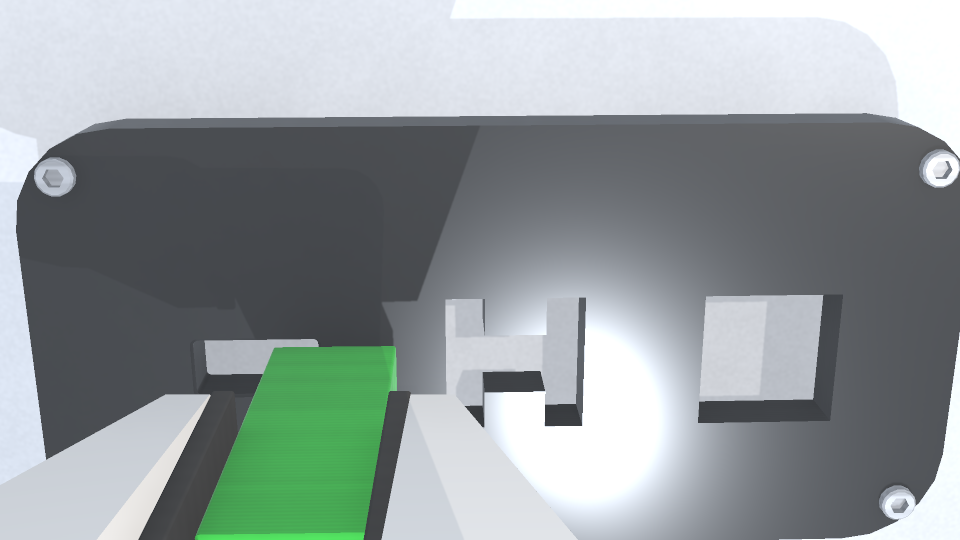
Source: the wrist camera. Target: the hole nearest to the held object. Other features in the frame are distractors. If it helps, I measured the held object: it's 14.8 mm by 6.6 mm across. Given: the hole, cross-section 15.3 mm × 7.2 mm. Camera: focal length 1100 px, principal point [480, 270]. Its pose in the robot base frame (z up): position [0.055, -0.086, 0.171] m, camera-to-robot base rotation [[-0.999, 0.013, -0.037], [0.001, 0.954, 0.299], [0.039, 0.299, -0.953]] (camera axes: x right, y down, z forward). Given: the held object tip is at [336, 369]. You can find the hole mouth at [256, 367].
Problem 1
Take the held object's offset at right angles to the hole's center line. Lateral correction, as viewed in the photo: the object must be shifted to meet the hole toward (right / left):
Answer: Left
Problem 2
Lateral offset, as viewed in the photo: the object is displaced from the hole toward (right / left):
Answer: Right
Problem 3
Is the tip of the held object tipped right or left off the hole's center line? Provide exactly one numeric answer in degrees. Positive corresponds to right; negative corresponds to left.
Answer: 1
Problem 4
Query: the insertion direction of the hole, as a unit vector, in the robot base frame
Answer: [0.00, 0.00, -1.00]
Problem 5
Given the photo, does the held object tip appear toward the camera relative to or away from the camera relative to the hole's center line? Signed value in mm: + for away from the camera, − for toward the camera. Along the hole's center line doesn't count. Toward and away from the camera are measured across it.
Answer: -3.6
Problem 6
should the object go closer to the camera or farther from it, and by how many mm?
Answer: farther from the camera, 3.6 mm
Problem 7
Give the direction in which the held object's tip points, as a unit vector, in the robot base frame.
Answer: [-0.01, 0.00, -1.00]
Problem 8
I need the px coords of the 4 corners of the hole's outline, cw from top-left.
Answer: [192, 341], [317, 339], [320, 393], [196, 395]
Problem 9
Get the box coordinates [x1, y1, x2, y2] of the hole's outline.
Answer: [192, 339, 320, 395]
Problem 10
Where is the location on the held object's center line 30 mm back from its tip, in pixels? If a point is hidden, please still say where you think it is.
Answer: [305, 489]
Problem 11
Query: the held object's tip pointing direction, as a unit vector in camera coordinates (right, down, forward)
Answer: [-0.03, -0.30, 0.95]
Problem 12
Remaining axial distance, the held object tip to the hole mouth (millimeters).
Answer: 1.7 mm
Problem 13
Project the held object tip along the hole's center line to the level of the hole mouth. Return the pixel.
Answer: [337, 363]
